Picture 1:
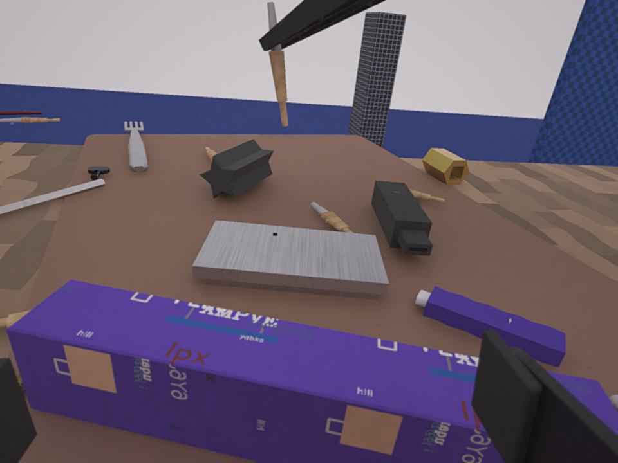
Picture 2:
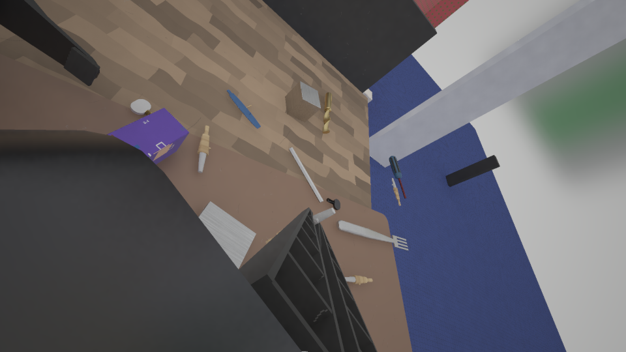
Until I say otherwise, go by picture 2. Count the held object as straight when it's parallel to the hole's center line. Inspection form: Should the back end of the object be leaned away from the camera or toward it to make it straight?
The back end should be leaned 14° toward the camera.

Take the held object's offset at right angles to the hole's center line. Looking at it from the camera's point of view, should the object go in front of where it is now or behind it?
behind

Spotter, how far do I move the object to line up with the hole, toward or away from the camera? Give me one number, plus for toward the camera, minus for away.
-1.7 mm

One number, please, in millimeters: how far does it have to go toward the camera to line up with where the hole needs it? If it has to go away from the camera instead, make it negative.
-1.7 mm
